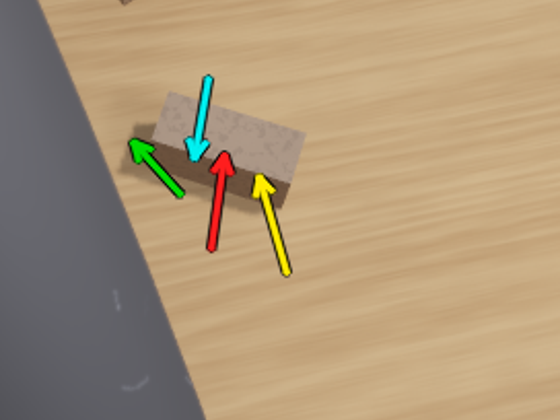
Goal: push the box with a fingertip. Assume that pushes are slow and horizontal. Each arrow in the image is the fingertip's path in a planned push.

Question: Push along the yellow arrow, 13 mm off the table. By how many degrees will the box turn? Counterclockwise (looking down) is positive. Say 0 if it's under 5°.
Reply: 17
